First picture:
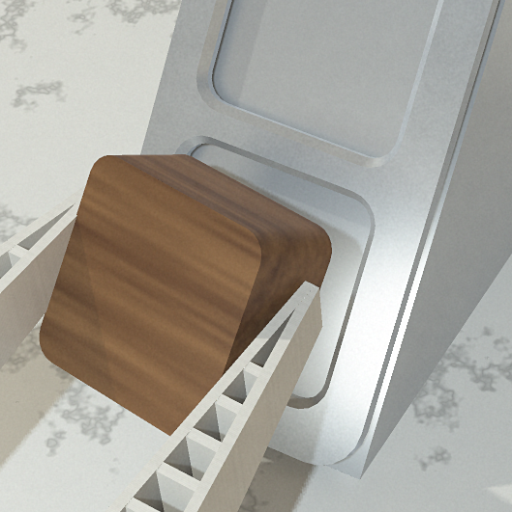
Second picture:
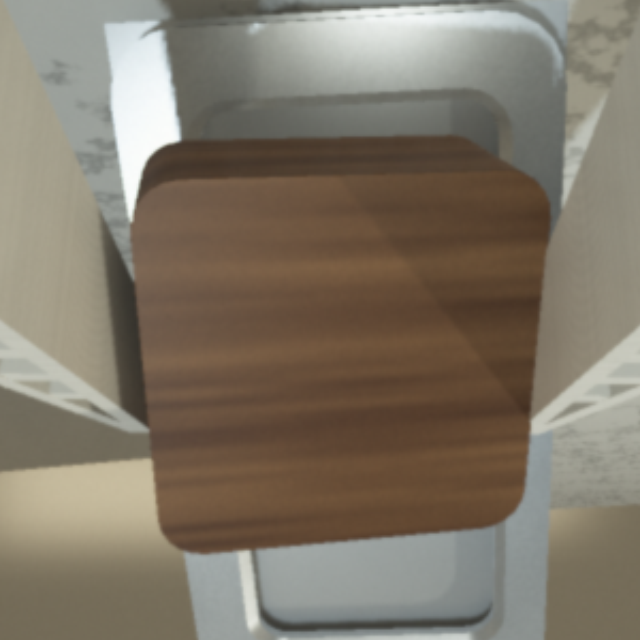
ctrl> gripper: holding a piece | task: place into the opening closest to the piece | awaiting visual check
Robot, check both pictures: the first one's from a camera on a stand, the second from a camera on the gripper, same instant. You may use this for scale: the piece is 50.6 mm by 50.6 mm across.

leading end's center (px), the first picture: [219, 290]
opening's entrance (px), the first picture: [250, 272]
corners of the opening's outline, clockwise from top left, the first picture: [186, 136], [373, 208], [314, 408], [132, 332]
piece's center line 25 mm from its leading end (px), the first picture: [149, 297]
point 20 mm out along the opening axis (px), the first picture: [212, 282]
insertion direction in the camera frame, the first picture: [0.36, -0.11, 0.93]
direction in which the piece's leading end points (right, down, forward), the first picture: [0.53, -0.05, 0.85]
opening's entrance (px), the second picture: [354, 255]
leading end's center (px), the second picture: [320, 306]
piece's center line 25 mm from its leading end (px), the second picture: [346, 370]
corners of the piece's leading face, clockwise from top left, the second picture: [135, 141], [490, 134], [470, 440], [165, 463]
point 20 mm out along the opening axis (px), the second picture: [350, 293]
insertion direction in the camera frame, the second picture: [0.02, -0.42, 0.91]
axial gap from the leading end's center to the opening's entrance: 24.8 mm
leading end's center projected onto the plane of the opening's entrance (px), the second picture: [329, 257]
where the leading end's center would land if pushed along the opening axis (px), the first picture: [266, 277]

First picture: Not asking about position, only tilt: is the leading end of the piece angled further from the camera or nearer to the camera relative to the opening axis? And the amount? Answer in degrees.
nearer, 9 deg

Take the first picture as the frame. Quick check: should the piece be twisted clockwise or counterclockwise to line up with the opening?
counterclockwise

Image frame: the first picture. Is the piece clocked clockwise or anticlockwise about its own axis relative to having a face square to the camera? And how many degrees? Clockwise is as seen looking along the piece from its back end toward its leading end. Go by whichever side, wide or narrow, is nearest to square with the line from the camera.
clockwise, 29 deg

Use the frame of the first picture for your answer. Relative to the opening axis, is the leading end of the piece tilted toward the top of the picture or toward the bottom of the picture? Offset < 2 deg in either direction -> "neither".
down

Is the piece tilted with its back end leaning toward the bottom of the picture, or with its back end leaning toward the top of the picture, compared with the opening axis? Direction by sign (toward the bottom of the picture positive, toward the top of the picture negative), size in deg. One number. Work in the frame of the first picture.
-6

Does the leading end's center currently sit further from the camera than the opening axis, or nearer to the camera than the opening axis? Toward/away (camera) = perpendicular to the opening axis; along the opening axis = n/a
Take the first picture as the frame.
nearer

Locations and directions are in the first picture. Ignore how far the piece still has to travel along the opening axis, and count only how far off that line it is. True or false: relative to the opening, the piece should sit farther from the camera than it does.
True
